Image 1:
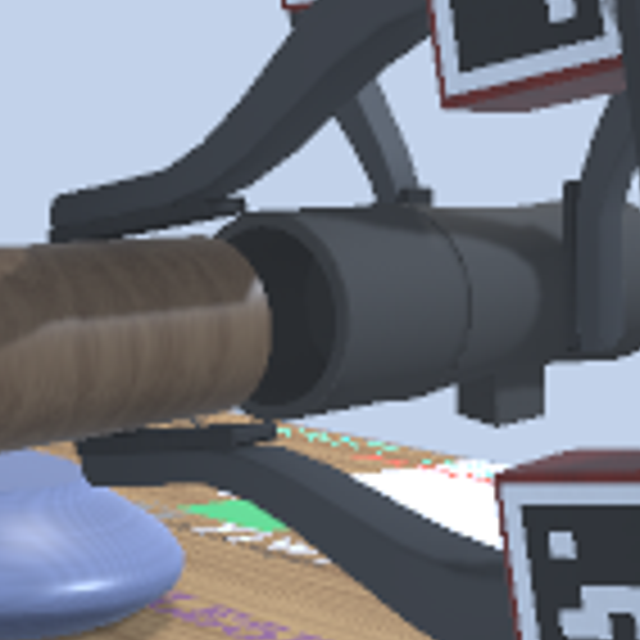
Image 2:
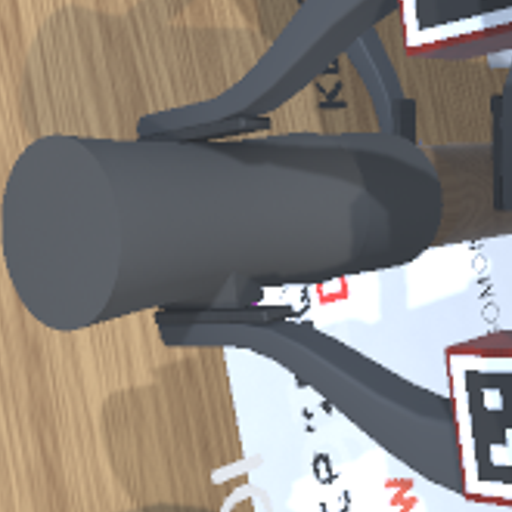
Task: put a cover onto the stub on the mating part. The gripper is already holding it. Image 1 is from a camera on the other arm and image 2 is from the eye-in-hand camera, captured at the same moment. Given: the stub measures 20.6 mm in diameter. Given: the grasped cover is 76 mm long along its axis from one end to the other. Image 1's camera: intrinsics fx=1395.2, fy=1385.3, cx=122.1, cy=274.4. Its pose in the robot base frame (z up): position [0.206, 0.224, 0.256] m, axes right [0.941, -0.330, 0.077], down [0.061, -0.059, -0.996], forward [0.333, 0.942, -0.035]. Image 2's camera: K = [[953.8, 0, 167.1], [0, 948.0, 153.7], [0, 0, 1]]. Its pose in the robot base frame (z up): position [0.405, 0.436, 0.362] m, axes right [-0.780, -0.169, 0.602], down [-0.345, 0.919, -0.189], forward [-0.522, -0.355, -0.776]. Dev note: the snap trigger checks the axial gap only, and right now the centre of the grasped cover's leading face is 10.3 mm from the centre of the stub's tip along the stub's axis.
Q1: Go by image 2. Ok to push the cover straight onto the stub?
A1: Yes. It's lined up and straight, so push it straight on.
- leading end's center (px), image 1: x=264, y=316
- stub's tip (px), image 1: x=203, y=324
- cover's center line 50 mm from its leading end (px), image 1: x=501, y=288
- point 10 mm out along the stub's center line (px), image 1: x=262, y=317
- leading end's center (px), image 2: x=383, y=200
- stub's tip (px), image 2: x=412, y=197
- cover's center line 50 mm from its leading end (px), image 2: x=194, y=218
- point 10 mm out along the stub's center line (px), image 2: x=383, y=201
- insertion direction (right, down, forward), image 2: [0.72, -0.03, 0.69]
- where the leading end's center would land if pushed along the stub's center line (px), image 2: x=413, y=196
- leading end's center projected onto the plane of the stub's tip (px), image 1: x=204, y=323
